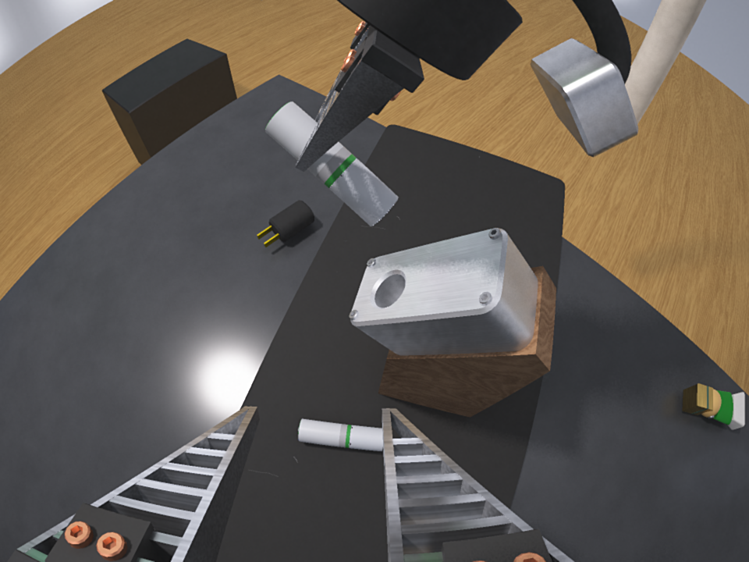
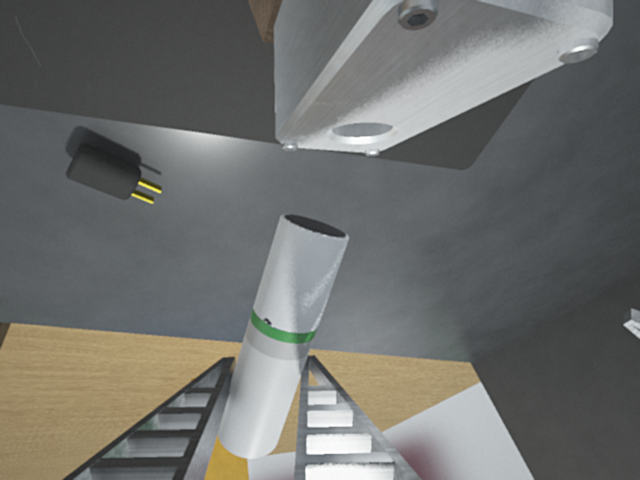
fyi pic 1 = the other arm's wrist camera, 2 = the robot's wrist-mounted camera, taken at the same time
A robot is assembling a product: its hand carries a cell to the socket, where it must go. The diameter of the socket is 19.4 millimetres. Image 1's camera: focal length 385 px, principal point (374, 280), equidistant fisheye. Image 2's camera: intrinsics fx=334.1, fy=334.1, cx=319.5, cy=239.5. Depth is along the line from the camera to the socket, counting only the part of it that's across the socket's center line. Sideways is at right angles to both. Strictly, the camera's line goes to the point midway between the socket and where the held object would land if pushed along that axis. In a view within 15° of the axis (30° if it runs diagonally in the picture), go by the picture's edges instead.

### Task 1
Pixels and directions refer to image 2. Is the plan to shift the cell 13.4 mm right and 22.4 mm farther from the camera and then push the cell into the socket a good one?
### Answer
No. Swing the cell's back end 19.5° right and 10.0° closer to the camera, pivoting on its tip. Then make that move, and push it straight in.
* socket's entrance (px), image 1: (387, 289)
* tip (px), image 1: (384, 212)
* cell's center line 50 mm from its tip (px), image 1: (303, 137)
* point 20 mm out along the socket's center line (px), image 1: (360, 267)
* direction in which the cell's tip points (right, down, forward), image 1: [0.73, 0.65, 0.22]
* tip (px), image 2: (315, 225)
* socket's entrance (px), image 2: (361, 134)
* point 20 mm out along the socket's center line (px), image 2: (362, 197)
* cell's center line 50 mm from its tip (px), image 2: (262, 389)
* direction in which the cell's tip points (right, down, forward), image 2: [0.31, -0.93, -0.20]
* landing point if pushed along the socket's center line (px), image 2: (313, 109)
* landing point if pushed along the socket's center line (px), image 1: (421, 248)
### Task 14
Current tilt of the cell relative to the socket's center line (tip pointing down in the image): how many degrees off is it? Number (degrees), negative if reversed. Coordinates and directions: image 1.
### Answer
0.6
